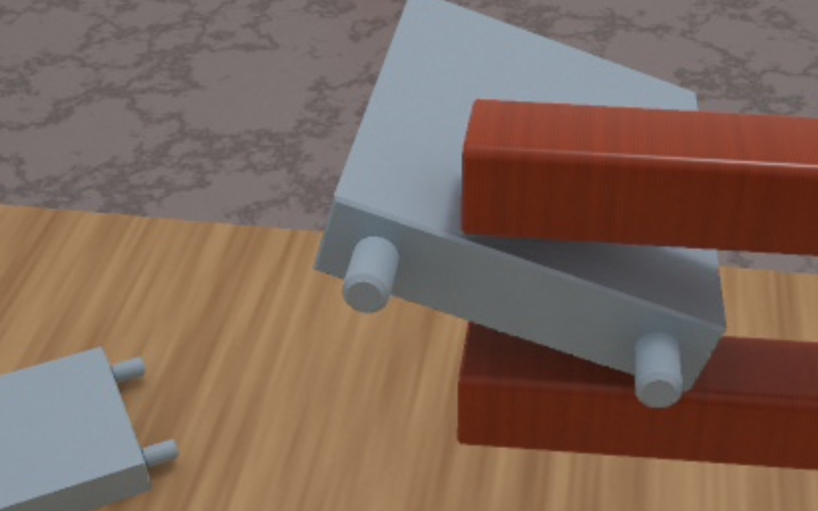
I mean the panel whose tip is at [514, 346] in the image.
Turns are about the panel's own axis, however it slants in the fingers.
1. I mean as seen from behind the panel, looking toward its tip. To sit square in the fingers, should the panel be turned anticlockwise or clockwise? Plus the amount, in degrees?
18° clockwise
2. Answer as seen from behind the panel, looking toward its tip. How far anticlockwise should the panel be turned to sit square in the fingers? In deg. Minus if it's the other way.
-18
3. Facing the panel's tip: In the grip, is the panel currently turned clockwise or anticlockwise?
clockwise
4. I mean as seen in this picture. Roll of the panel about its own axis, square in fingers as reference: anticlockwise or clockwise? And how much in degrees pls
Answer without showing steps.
18° clockwise
